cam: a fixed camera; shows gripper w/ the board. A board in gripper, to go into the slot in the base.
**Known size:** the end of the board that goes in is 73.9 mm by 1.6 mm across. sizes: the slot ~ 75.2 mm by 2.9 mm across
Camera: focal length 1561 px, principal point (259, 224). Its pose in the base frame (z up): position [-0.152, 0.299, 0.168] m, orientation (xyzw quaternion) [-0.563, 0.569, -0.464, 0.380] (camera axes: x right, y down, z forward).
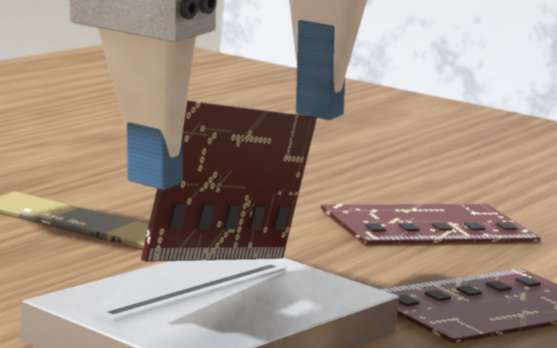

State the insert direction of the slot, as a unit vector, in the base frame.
[0.00, 0.00, -1.00]

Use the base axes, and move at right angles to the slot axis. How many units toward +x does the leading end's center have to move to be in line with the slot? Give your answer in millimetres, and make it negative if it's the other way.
4.7

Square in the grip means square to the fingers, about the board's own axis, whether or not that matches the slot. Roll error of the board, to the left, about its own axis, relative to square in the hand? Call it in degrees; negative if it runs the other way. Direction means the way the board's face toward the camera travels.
1

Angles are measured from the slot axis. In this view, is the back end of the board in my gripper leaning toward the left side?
No

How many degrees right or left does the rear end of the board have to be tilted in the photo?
8° left.

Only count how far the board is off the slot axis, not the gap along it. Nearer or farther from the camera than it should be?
nearer

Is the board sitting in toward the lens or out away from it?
in

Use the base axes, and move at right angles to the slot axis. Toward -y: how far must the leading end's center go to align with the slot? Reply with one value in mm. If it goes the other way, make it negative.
-4.9

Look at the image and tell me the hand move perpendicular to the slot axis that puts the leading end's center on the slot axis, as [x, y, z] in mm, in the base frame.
[4.7, 4.9, 0.0]

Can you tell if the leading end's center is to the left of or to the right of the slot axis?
Right

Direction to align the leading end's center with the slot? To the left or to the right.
Left

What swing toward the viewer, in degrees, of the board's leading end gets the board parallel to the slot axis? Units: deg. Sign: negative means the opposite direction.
-8

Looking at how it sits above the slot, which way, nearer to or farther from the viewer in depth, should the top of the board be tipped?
Toward the viewer

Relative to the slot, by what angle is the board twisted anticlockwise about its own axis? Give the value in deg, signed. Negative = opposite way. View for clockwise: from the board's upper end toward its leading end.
5

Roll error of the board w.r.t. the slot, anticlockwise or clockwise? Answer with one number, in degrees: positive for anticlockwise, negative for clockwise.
5

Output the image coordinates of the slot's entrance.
(196, 287)

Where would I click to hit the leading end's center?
(216, 259)

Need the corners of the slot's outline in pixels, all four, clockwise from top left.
(106, 311), (269, 264), (276, 266), (114, 314)

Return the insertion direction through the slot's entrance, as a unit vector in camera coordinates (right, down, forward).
[-0.09, 0.96, 0.28]

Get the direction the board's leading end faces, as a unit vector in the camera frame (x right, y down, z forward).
[-0.23, 0.96, 0.14]

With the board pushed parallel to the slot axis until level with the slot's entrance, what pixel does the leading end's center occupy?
(213, 293)
